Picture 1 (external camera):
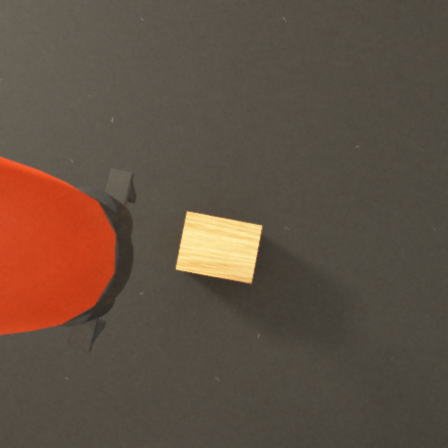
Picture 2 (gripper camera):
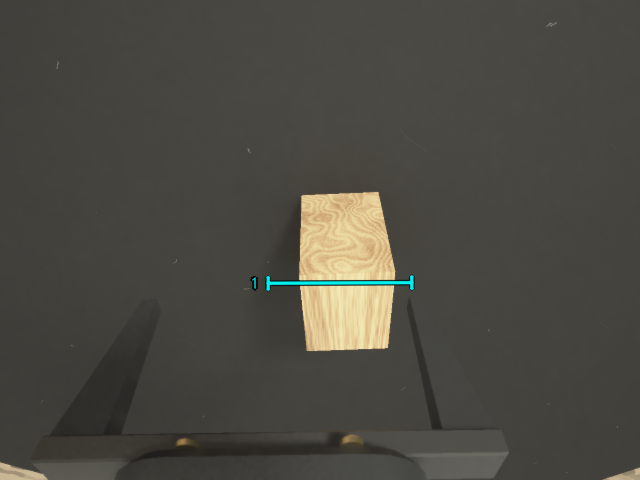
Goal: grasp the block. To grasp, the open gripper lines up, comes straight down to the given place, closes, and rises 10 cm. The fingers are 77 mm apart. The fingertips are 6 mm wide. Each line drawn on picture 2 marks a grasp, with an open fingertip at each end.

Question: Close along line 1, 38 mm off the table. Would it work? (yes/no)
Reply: yes
